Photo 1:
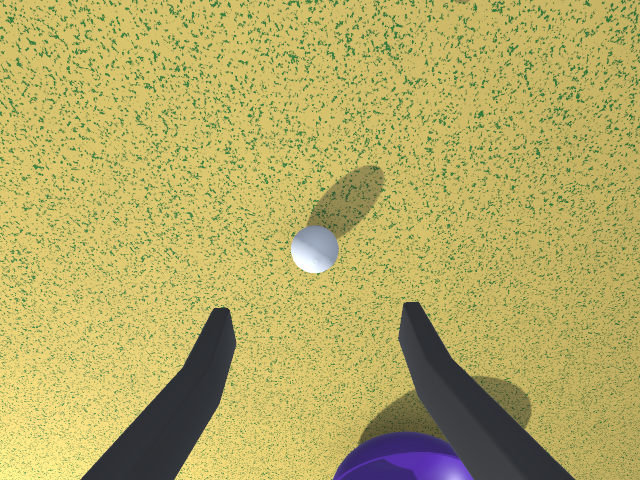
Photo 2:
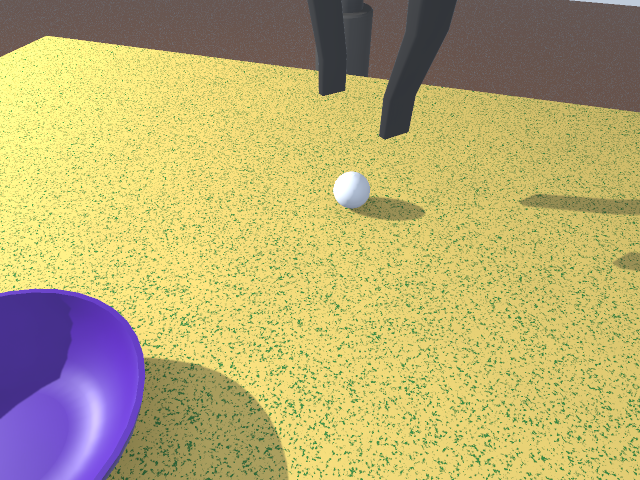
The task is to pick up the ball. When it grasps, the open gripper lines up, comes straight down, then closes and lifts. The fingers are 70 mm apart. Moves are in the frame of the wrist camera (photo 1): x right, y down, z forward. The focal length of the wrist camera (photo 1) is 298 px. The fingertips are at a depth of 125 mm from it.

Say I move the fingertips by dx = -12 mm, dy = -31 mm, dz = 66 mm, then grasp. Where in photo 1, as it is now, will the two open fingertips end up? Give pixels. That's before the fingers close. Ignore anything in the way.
(244, 248) and (354, 245)

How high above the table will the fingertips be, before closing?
10 mm

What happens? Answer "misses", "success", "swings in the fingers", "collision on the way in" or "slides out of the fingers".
success
